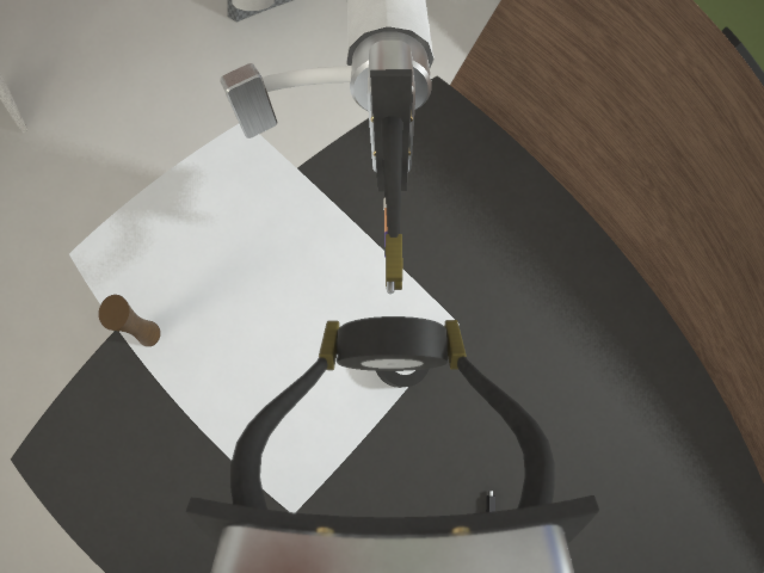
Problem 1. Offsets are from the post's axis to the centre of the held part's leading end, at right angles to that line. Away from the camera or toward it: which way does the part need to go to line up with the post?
away
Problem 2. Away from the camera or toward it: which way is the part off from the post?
toward
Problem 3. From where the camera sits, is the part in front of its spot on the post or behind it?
in front
